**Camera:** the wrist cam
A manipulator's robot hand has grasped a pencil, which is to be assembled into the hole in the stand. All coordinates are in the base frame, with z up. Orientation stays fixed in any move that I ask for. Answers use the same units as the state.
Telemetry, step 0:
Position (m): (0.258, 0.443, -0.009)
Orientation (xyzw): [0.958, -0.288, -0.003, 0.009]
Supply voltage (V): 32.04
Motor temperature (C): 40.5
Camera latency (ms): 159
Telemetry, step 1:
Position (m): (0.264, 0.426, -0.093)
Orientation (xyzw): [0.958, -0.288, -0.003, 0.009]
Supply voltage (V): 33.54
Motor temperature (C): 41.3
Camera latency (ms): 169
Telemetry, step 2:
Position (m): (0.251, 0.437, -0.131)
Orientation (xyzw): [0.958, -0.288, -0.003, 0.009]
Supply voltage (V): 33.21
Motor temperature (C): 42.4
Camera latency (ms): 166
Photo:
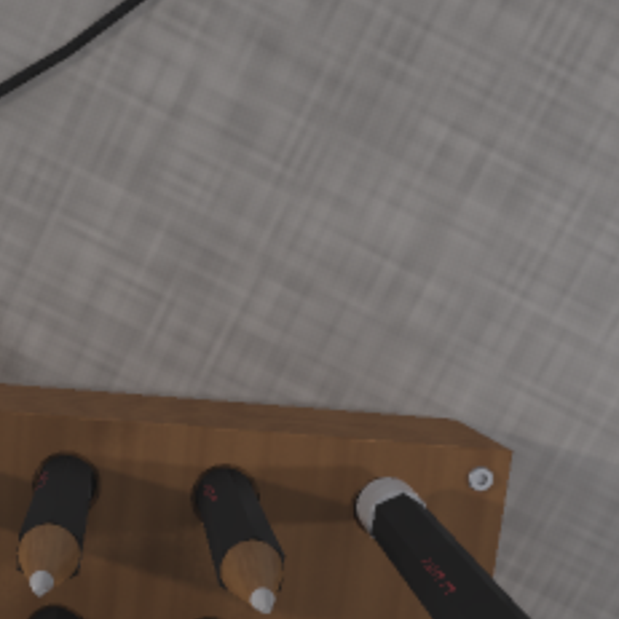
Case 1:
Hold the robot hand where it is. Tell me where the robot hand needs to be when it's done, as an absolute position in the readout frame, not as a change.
(0.251, 0.437, -0.131)
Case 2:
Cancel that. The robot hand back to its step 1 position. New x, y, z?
(0.264, 0.426, -0.093)
